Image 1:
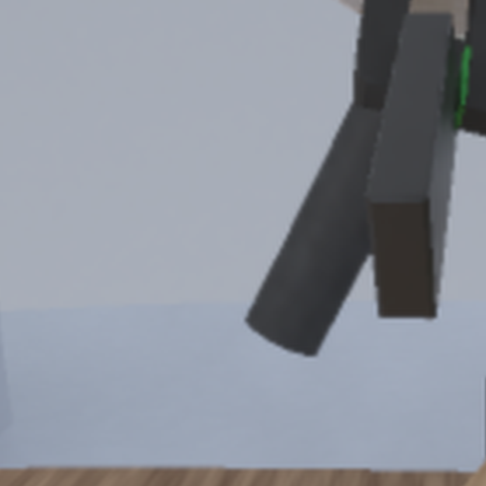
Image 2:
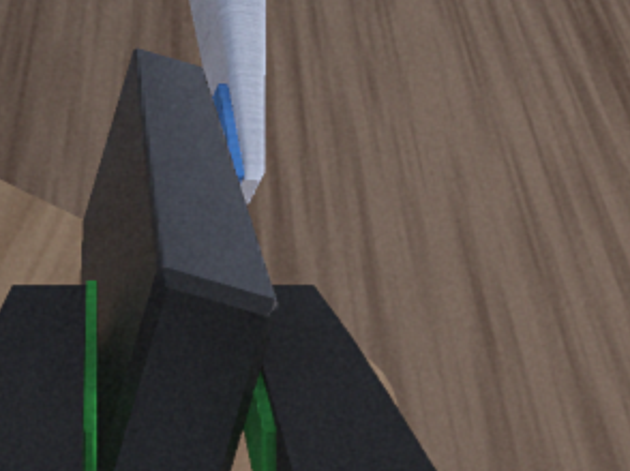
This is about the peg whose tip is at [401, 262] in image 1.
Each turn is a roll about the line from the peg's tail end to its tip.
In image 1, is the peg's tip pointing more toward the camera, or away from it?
toward
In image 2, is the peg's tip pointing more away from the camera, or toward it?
away
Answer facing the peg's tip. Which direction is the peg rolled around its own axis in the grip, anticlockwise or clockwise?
anticlockwise
